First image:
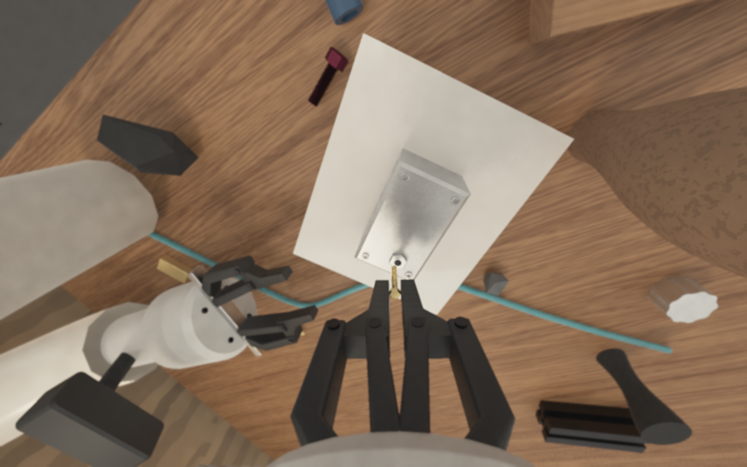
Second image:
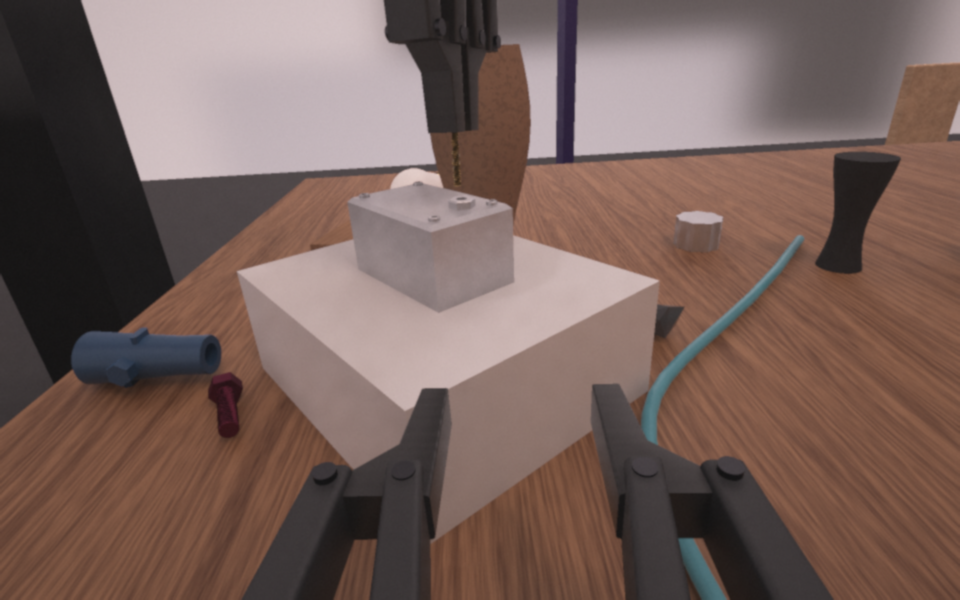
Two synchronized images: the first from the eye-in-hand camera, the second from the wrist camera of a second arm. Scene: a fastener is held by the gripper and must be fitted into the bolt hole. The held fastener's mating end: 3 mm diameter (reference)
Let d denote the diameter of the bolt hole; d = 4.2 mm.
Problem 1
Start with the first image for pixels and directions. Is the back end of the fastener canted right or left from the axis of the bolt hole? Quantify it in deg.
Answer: Right, 5 degrees
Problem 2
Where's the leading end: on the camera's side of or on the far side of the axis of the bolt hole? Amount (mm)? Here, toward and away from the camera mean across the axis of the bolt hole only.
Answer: 0 mm
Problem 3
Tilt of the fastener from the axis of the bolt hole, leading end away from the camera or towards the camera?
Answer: Away
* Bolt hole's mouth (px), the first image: (397, 262)
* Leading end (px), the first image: (394, 267)
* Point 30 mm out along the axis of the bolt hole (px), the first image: (393, 300)
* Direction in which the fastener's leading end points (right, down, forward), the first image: [0.05, -0.45, 0.89]
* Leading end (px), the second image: (457, 185)
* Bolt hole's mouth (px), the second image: (461, 198)
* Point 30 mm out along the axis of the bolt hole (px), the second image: (456, 114)
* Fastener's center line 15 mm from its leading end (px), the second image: (455, 143)
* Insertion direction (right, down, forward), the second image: [0.05, 0.90, 0.43]
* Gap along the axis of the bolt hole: 5 mm
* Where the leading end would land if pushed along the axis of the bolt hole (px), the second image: (458, 199)
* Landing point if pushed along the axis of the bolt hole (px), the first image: (394, 262)
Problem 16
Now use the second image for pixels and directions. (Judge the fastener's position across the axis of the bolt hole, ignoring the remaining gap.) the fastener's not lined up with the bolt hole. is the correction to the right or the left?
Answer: to the right
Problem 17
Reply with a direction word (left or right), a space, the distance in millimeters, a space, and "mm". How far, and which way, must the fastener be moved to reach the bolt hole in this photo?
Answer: right 1 mm
